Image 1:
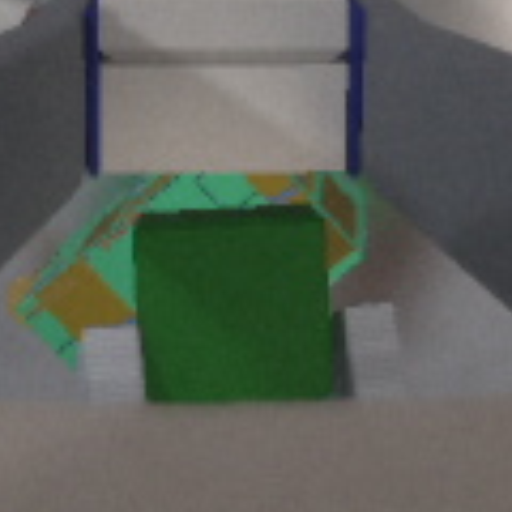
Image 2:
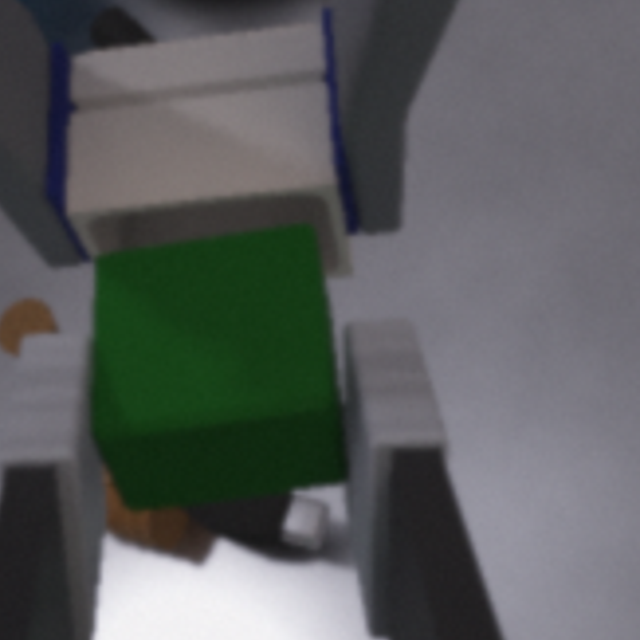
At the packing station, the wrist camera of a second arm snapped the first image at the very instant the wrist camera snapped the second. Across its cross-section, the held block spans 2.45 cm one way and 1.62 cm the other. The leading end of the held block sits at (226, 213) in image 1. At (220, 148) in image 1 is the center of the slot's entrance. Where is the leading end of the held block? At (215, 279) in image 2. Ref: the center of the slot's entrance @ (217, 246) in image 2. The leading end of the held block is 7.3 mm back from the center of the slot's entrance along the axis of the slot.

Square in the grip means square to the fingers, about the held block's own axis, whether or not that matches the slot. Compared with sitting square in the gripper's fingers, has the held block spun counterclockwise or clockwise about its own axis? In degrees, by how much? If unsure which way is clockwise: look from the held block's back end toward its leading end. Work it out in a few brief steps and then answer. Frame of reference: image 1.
Across its leading end, its midline runs from (141, 217) to (312, 207)
Square in the fingers, that would run from (141, 219) to (309, 206)
So it's rolled about 9° counterclockwise
So: counterclockwise, 9 degrees

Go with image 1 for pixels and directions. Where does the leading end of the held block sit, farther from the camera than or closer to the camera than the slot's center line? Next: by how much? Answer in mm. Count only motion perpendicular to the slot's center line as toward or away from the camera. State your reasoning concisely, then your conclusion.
Image 1: leading end at (226, 213), slot at (220, 148)
Image 2: leading end at (215, 279), slot at (217, 246)
Let g be the gap along the axis, d the offset away from image 1's camera, and s the offset to the right in image 1
s ≈ 0.9 mm
In image 1 it looks 8.6 mm out along the axis: 0.96 g - 0.27 d = 8.6
In image 2 it looks 3.7 mm out along the axis: 0.87 g + 0.48 d - 0.09 s = 3.7
Solving: g = 7.4 mm, d = -5.5 mm
So: closer, 5.5 mm

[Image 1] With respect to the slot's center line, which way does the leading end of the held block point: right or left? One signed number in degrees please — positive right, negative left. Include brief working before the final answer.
Leading end at (226, 213)
20 mm back along its center line: (234, 359)
If it were straight, that would be at (225, 350)
The difference has a component of 8.8 px right
At about 7.43 px/mm, that's 8.8 / 7.43 = 1.2 mm
Its back end leans asin(1.2 / 20) = 3° that way, so its leading end points left
So: -3

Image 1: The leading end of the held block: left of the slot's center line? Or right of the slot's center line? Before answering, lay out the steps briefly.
Leading end at (226, 213), slot at (220, 148)
Gap along the axis ≈ 7.3 mm
Pushed straight in, it lands at (227, 160)
Its miss has a component of 6.5 px right
Scale that way ≈ 7.54 px/mm
Offset = 6.5 / 7.54 = 0.9 mm
So: right

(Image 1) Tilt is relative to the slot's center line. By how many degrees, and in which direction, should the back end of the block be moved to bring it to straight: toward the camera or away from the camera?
12°, away from the camera

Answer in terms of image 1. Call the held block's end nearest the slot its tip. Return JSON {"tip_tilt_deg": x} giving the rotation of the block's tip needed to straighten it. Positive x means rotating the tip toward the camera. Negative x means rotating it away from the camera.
{"tip_tilt_deg": 12}

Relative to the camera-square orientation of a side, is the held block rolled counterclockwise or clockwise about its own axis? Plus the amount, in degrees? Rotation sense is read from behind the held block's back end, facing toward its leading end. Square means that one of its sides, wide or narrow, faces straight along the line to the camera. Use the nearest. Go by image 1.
clockwise, 1 degree

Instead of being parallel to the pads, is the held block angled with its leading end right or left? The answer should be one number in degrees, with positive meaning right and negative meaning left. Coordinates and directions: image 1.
0

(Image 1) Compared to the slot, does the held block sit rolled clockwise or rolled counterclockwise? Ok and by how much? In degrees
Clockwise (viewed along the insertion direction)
0 degrees

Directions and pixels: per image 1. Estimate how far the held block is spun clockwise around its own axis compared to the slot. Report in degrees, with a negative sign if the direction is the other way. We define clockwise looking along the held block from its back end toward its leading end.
0
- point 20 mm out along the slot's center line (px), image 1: (219, 286)
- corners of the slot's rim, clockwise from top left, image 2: (80, 218), (325, 191), (342, 272), (121, 295)
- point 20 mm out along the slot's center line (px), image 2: (220, 401)
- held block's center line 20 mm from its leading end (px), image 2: (222, 425)
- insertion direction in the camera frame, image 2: [-0.02, -0.88, 0.48]
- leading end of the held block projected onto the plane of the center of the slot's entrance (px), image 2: (214, 222)

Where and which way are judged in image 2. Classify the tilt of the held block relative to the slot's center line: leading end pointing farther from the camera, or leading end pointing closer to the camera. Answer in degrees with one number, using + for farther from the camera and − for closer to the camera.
+13

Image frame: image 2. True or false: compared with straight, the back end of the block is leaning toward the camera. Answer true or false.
true

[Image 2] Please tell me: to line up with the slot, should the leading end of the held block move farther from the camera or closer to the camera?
farther
